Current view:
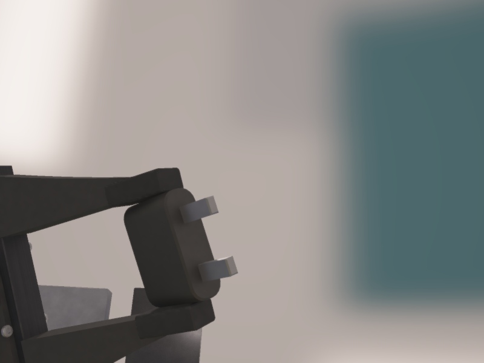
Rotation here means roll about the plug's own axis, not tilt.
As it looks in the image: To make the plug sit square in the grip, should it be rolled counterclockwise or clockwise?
Clockwise
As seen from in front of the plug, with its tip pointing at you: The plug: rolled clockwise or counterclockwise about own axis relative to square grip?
Counterclockwise
